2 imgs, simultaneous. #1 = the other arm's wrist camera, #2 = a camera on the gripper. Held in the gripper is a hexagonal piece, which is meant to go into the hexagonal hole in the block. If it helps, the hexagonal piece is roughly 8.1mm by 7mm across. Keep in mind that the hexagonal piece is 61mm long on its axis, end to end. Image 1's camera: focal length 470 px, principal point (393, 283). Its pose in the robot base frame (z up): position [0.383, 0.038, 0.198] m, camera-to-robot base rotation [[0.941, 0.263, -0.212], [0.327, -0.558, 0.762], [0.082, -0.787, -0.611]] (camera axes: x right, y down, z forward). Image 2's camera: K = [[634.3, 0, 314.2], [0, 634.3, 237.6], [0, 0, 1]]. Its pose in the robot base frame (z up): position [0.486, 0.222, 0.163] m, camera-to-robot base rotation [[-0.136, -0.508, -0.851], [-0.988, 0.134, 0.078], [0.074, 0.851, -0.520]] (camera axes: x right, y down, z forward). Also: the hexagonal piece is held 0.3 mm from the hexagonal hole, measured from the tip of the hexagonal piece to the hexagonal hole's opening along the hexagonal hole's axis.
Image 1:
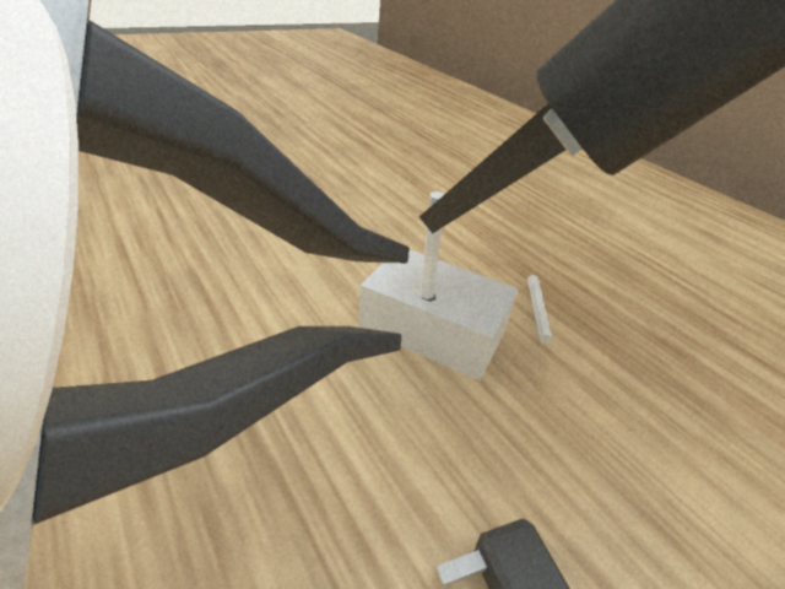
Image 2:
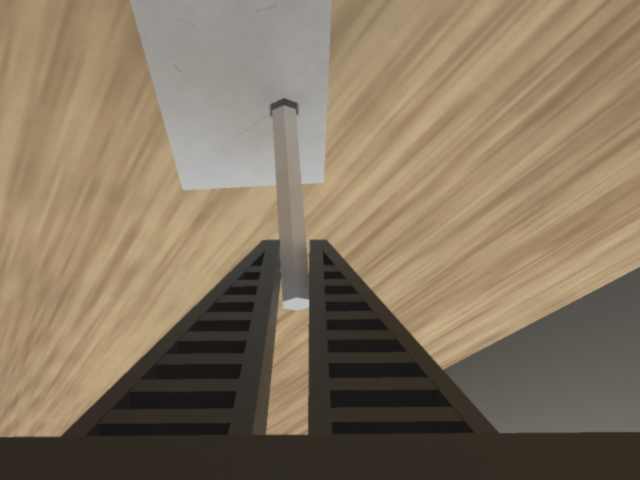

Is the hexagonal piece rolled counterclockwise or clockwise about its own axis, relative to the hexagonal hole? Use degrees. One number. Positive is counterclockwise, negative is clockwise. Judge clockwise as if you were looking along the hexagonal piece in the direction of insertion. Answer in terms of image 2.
1
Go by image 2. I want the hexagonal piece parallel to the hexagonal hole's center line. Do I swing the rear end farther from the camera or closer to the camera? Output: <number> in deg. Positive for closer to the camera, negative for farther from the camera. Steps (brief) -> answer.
Tip at (284, 114)
50 mm back along its center line: (294, 264)
If it were straight, that would be at (293, 261)
The difference has a component of 3.7 px farther from the camera
At about 1.9 px/mm, that's 3.7 / 1.9 = 1.9 mm
Its rear end leans asin(1.9 / 50) = 2° that way, so its tip points closer to the camera
Final answer: 2
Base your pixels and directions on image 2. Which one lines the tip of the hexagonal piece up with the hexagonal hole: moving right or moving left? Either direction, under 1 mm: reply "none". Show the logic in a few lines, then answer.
Tip at (284, 114), hexagonal hole at (284, 110)
Gap along the axis ≈ 0.3 mm
Pushed straight in, it lands at (284, 113)
Its miss has a component of 0.3 px left
Scale that way ≈ 3.39 px/mm
Offset = 0.3 / 3.39 = 0.1 mm
Final answer: none
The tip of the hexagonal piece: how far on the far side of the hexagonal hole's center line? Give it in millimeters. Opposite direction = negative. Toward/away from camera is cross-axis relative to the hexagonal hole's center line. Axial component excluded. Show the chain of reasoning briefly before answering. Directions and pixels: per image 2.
Image 2: tip at (284, 114), hexagonal hole at (284, 110)
Image 1: tip at (426, 294), hexagonal hole at (429, 296)
Let g be the gap along the axis, d the offset away from image 2's camera, and s the offset to the right in image 2
s ≈ -0.1 mm
In image 2 it looks 1.3 mm out along the axis: 0.73 g + 0.68 d = 1.3
In image 1 it looks -1.5 mm across the axis (right is positive): -0.95 d - 0.3 s = -1.5
Solving: g = 0.3 mm, d = 1.6 mm
Final answer: 1.6
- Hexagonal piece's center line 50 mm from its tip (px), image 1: (435, 215)
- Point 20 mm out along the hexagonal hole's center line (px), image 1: (433, 267)
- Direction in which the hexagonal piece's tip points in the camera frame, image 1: [-0.05, 0.80, 0.60]
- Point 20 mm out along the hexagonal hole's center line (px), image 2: (287, 163)
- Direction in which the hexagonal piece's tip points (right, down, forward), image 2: [-0.07, -0.87, 0.49]
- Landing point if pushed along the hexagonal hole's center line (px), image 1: (426, 295)
